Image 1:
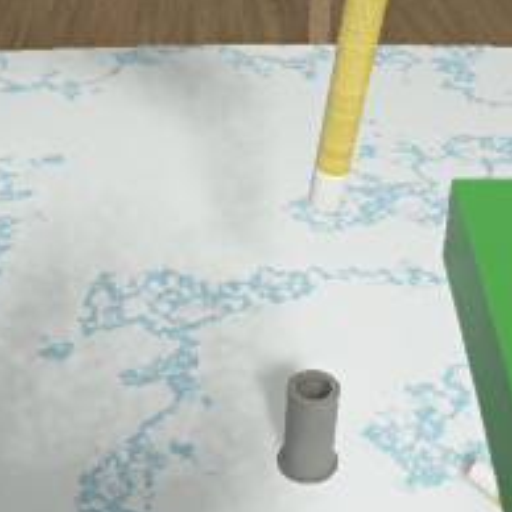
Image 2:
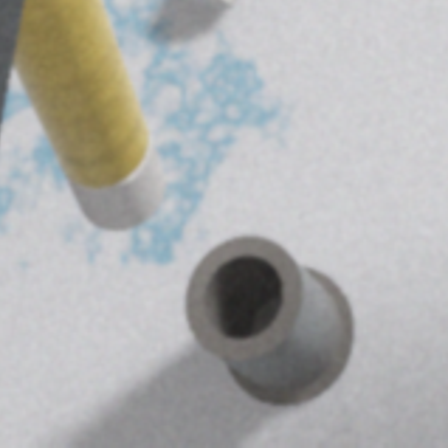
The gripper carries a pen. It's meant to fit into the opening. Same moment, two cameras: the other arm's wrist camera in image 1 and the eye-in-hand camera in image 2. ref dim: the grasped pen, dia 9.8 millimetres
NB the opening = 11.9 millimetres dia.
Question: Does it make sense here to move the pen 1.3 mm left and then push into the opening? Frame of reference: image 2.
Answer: No. Tilt the pen's tail end 5° left and 8° down in the image, pivoting on its leading end. Then make that move, and push it straight in.
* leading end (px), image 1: (324, 204)
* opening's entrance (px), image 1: (313, 387)
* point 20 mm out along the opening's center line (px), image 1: (317, 341)
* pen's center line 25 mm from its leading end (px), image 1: (338, 133)
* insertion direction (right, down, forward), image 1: [-0.03, 0.82, 0.57]
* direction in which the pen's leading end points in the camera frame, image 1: [-0.12, 0.73, 0.68]
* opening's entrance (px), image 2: (243, 296)
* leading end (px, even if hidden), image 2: (123, 192)
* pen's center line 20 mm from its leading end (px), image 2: (94, 121)
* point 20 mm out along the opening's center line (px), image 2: (213, 271)
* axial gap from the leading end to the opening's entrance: 71.2 mm
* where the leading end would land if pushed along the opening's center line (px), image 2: (252, 300)
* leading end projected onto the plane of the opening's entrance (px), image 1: (310, 389)
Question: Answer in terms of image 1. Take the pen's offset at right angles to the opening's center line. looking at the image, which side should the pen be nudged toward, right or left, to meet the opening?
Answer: right
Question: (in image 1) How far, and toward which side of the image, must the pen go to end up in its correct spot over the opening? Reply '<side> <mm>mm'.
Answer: right 1.0mm
